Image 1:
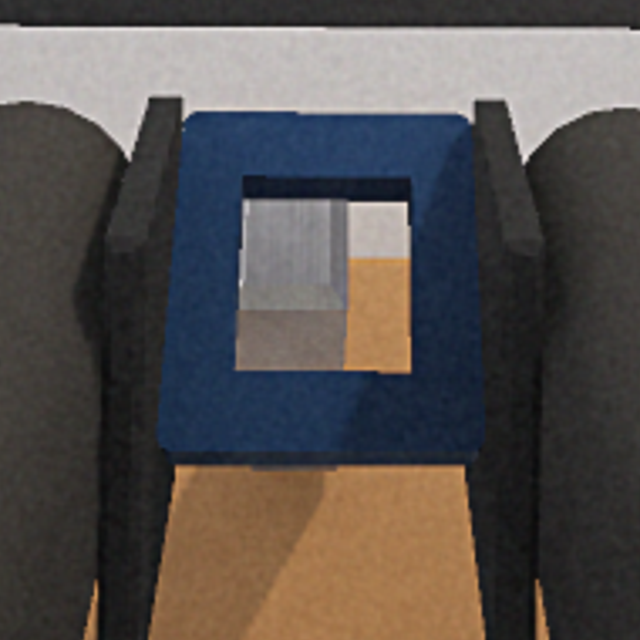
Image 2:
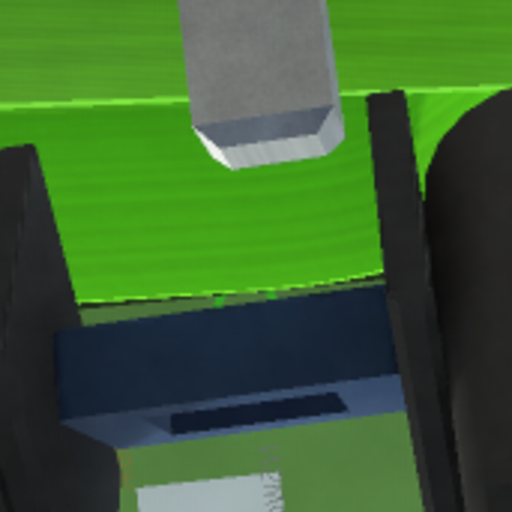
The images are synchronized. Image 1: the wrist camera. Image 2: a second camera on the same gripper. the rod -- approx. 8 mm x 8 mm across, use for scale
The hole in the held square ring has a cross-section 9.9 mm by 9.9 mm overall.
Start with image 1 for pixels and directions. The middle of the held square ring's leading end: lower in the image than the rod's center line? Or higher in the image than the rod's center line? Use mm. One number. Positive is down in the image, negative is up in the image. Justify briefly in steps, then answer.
Leading end at [324, 291], rod at [288, 237]
Gap along the axis ≈ 10.7 mm
Pushed straight on, it lands at [323, 337]
Its miss has a component of 100.2 px down in the image
Scale that way ≈ 17.07 px/mm
Offset = 100.2 / 17.07 = 5.9 mm
So: 5.9

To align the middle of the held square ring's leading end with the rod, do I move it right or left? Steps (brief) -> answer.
Leading end at [324, 291], rod at [288, 237]
Gap along the axis ≈ 10.7 mm
Pushed straight on, it lands at [323, 337]
Its miss has a component of 38.6 px right
Scale that way ≈ 15.43 px/mm
Offset = 38.6 / 15.43 = 2.5 mm
So: left

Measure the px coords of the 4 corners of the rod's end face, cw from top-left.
[247, 192], [331, 192], [329, 284], [243, 284]

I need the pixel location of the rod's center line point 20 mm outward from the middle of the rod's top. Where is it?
[283, 129]

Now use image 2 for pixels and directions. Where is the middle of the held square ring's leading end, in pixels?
[240, 329]

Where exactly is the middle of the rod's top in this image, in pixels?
[273, 152]

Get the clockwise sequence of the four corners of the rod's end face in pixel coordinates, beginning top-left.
[218, 148], [317, 134], [326, 155], [232, 169]

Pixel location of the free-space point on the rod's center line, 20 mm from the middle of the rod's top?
[319, 510]

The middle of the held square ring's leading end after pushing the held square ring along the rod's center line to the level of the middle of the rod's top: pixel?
[217, 135]
